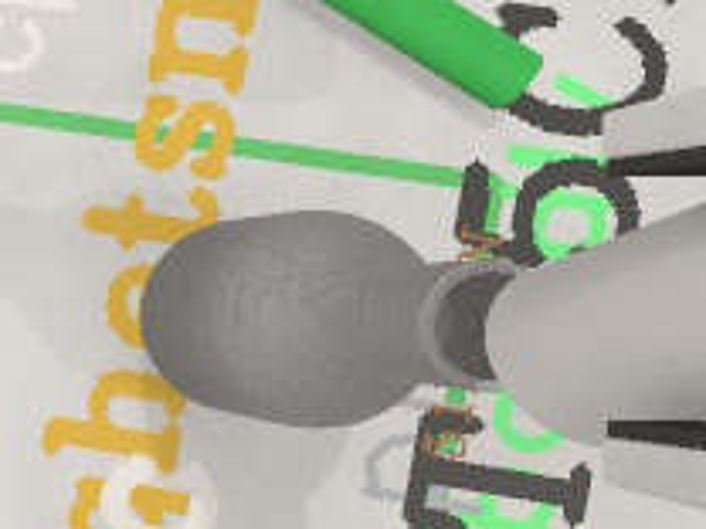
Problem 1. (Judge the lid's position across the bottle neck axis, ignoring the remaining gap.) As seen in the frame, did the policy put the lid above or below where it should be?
Below
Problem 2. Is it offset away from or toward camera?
Away
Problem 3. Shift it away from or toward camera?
Toward
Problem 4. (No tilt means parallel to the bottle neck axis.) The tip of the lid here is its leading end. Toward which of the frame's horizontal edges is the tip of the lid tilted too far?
Toward the bottom edge
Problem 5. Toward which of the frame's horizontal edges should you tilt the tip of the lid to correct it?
Toward the top edge
